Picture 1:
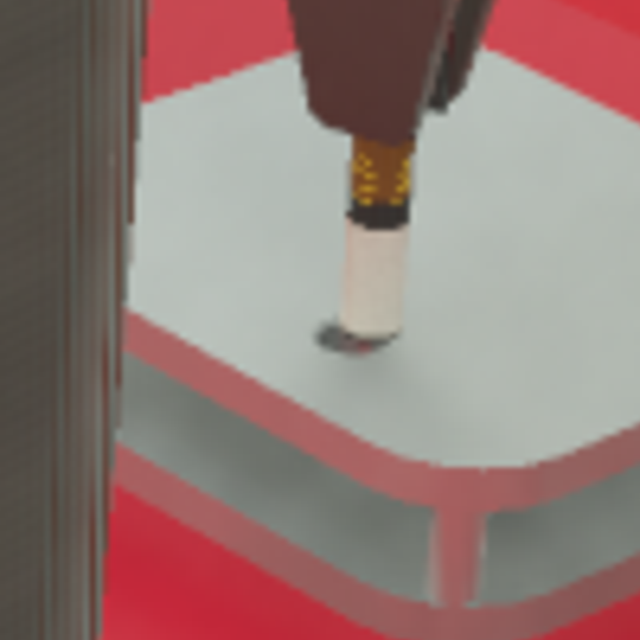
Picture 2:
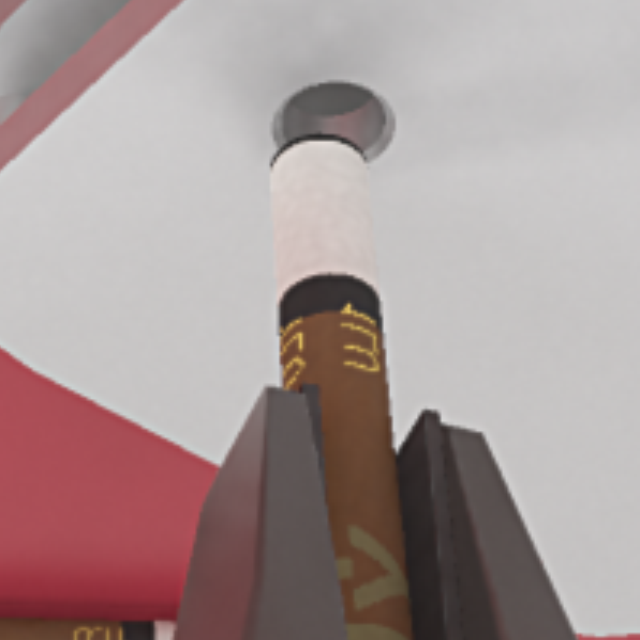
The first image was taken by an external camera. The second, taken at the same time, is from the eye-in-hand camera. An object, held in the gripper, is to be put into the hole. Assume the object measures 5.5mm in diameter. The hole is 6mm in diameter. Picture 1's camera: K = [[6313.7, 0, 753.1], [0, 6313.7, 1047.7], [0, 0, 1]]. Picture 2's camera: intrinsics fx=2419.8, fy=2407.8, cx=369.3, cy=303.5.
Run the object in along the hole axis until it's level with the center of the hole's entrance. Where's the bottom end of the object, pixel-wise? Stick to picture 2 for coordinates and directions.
[317, 152]
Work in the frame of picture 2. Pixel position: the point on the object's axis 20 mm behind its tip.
[339, 435]
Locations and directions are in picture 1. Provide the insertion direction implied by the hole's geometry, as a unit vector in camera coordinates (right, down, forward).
[-0.10, 0.83, 0.55]
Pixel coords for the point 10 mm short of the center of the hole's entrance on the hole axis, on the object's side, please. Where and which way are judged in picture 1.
[356, 235]
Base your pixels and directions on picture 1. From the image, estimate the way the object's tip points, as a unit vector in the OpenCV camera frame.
[-0.09, 0.83, 0.55]
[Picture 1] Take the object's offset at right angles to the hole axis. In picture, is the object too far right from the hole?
Yes
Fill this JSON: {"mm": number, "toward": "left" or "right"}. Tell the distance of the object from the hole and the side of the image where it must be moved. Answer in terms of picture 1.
{"mm": 1.9, "toward": "left"}
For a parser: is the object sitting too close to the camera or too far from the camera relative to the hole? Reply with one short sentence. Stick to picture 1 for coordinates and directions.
It is too close to the camera.
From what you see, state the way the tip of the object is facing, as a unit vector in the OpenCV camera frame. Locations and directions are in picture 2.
[-0.07, -0.72, 0.69]
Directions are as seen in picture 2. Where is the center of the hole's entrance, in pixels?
[333, 127]
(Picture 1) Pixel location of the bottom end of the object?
[370, 328]
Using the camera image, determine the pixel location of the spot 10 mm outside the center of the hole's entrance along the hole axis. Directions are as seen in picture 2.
[343, 252]
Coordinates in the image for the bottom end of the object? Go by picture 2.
[318, 169]
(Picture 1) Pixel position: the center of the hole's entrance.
[349, 336]
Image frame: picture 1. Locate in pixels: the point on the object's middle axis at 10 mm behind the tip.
[377, 227]
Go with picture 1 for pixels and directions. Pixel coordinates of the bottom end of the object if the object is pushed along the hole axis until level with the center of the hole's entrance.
[369, 342]
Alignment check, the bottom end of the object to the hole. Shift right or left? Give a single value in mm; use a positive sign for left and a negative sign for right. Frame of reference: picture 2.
-1.0
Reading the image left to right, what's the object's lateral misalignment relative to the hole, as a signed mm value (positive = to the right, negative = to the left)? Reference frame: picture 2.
-1.0 mm
